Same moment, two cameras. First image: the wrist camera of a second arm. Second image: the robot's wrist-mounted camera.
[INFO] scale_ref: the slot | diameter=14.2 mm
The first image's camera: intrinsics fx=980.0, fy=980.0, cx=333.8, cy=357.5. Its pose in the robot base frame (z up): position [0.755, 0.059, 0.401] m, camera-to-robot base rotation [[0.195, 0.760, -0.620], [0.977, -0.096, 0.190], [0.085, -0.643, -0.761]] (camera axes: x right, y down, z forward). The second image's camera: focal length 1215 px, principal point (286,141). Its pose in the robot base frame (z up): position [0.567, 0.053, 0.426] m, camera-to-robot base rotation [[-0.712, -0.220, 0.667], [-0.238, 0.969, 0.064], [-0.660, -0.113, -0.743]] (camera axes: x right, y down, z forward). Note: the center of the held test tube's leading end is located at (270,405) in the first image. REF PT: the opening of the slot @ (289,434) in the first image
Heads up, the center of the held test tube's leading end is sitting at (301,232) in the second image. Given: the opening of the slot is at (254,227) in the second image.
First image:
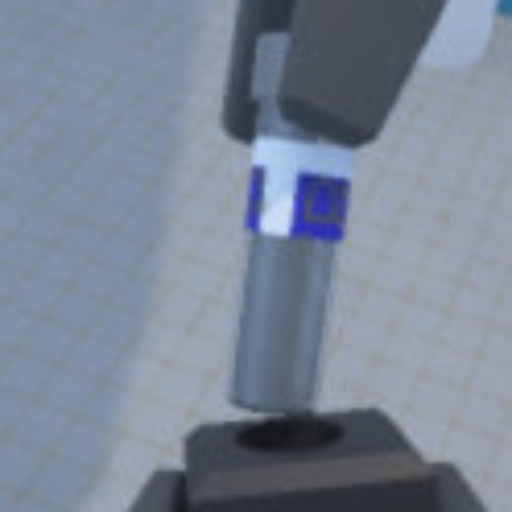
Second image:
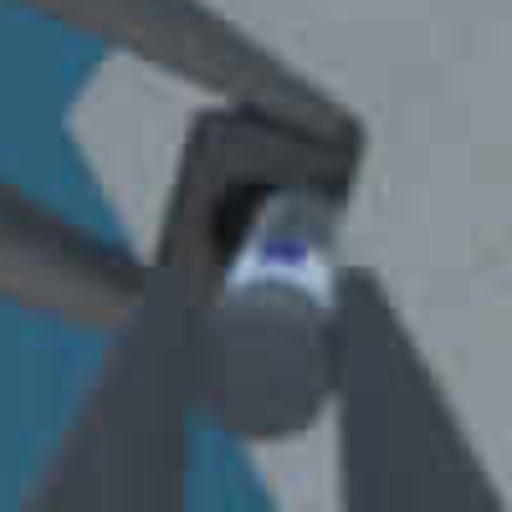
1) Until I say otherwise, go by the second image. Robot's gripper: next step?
Tilt the held test tube's back end 11.7° toward the top of the picture, pivoting on its tip. Move the held test tube 6.8 mm to the left. Then push it straight in.
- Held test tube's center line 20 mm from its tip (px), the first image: (290,256)
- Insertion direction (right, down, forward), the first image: [0.05, 0.97, 0.23]
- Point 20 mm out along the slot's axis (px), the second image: (235,245)
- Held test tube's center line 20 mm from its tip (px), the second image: (285,283)
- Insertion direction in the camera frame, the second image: [0.10, -0.04, 0.99]
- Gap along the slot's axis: 2.2 mm
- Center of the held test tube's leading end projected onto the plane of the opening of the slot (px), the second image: (302,230)
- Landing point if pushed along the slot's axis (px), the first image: (272,421)
